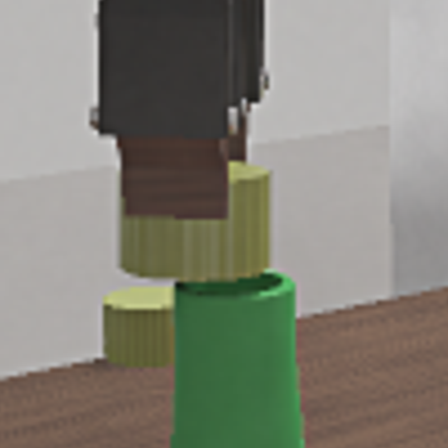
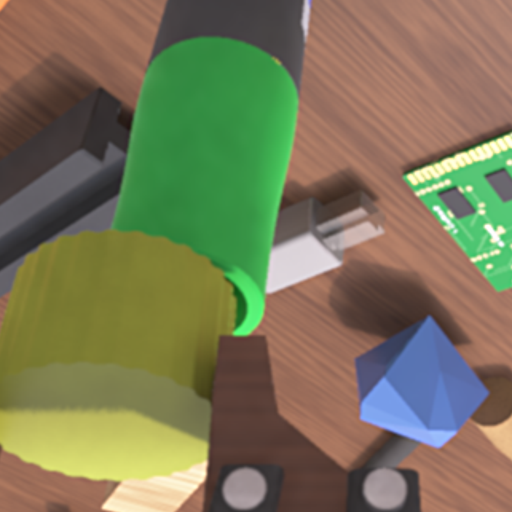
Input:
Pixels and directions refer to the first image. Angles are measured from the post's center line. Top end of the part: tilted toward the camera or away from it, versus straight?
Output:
Away
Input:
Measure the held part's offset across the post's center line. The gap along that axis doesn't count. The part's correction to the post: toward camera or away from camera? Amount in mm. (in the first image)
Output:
Away from camera, 5 mm.
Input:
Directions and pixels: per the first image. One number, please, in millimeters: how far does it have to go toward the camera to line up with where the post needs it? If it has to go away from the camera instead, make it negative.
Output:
-5 mm
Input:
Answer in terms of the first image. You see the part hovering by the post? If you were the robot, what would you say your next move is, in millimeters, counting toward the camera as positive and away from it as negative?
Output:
-5 mm
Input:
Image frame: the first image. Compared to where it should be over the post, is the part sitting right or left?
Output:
left
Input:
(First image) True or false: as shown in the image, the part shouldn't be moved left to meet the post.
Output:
True
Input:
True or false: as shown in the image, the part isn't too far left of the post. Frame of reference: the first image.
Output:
False
